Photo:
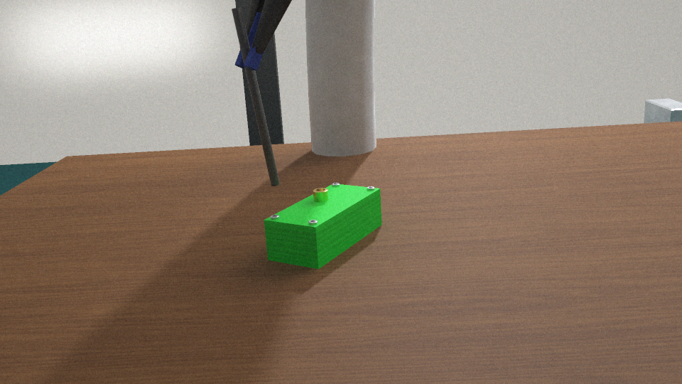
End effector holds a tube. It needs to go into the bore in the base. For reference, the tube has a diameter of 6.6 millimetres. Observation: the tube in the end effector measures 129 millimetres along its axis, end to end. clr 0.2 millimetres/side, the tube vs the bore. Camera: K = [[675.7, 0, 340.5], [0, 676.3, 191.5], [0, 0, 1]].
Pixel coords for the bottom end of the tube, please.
[275, 184]

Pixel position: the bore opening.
[320, 189]

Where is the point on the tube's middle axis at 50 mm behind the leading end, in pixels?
[261, 120]

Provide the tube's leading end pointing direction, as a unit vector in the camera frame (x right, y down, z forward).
[0.18, 0.93, 0.33]

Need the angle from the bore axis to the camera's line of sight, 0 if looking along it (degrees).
73.7°

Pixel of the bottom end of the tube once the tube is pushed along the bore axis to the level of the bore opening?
[276, 194]

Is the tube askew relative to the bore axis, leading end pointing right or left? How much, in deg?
Right, 6.9°

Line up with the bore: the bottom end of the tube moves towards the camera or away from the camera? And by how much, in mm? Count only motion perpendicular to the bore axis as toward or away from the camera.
Unclear from this view: probably between 6 mm towards and 6 mm away. I'd look again from closer, or from another side.

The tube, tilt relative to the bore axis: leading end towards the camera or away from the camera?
Away

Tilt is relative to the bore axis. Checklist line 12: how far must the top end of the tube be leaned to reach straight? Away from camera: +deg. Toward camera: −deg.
2.3°
